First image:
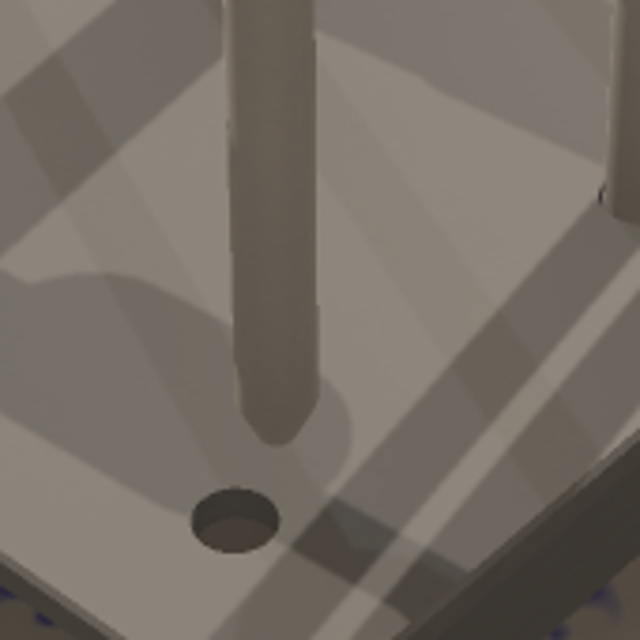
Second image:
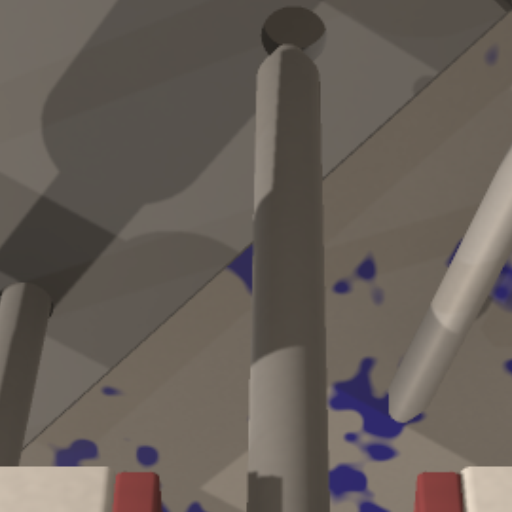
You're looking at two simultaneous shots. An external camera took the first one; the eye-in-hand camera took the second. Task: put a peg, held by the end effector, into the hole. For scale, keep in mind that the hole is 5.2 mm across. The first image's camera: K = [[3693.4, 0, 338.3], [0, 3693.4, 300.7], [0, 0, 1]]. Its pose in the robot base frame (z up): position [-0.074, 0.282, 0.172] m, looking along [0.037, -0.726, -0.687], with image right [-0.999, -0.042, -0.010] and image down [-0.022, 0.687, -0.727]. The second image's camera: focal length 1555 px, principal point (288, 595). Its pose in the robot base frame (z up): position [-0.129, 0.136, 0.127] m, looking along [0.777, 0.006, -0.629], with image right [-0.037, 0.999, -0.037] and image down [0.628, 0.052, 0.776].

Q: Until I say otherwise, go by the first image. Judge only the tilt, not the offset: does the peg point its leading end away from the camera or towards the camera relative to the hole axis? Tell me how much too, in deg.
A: 2° away
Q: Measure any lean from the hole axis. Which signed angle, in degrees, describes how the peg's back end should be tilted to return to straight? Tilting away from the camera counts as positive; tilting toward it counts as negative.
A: +2°
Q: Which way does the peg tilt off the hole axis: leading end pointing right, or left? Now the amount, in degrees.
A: 0°
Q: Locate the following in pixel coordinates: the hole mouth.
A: (235, 520)
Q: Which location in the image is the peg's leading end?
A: (277, 430)
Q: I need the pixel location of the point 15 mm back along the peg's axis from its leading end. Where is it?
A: (273, 242)
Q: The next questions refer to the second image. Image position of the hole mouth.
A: (294, 36)
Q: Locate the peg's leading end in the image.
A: (288, 58)
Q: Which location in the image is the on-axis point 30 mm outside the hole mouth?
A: (278, 282)
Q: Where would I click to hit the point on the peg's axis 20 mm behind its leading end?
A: (288, 223)
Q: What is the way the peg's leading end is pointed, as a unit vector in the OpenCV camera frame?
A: [0.00, -0.77, 0.64]
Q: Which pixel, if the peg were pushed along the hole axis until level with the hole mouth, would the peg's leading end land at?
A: (291, 6)
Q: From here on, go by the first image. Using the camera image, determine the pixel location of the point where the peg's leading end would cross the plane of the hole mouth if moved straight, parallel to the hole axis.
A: (279, 518)
